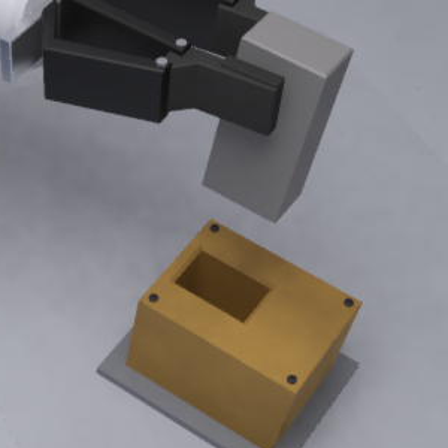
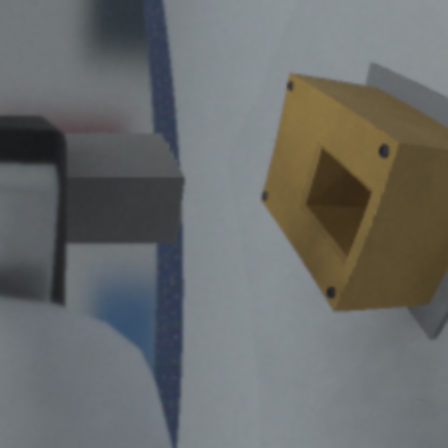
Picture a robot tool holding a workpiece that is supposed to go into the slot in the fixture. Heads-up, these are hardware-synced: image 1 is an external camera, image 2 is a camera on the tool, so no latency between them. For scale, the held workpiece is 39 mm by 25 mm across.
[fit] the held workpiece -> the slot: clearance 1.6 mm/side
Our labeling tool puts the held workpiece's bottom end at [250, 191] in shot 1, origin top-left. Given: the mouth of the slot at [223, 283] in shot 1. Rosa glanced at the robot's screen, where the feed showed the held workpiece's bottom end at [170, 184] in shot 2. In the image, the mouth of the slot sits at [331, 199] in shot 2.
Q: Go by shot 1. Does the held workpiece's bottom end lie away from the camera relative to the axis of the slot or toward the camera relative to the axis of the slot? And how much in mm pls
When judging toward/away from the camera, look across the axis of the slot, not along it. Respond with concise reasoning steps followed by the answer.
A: Shot 1: leading end at [250, 191], slot at [223, 283]
Shot 2: leading end at [170, 184], slot at [331, 199]
Let g be the gap along the axis, d the offset away from shot 1's camera, and s the offset to the right in shot 1
s ≈ 0.0 mm
In shot 1 it looks 44.5 mm out along the axis: 0.65 g + 0.76 d = 44.5
In shot 2 it looks -2.0 mm across the axis (down is positive): 0.99 d - 0.15 s = -2.0
Solving: g = 70.8 mm, d = -2.0 mm
Answer: 2.0 mm toward
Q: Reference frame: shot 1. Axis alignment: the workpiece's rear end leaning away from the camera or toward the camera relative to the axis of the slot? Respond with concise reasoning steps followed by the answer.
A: Leading end at [250, 191]
50 mm back along its center line: [277, 106]
If it were straight, that would be at [274, 110]
The difference has a component of 5.0 px away from the camera
At about 1.58 px/mm, that's 5.0 / 1.58 = 3.2 mm
Its rear end leans asin(3.2 / 50) = 4° that way, so its leading end points toward the camera
Answer: away
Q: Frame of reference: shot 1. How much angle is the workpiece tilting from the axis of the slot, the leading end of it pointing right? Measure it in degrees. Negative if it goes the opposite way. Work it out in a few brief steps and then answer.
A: Leading end at [250, 191]
50 mm back along its center line: [277, 106]
If it were straight, that would be at [274, 110]
The difference has a component of 1.7 px right
At about 2.36 px/mm, that's 1.7 / 2.36 = 0.7 mm
Its rear end leans asin(0.7 / 50) = 1° that way, so its leading end points left
Answer: -1
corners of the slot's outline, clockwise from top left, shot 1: [202, 247], [271, 286], [244, 320], [174, 280]
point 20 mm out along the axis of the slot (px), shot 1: [230, 258]
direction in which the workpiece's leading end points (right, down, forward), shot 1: [-0.07, 0.62, 0.78]
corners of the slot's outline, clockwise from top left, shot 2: [318, 147], [368, 192], [343, 258], [301, 204]
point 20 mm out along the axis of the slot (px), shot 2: [291, 197]
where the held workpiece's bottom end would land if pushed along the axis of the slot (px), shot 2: [332, 194]
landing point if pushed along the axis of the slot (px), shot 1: [222, 286]
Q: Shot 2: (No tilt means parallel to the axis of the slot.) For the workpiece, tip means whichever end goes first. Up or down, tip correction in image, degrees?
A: Down 3°
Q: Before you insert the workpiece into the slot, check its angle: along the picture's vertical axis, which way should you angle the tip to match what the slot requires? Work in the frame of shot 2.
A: Down
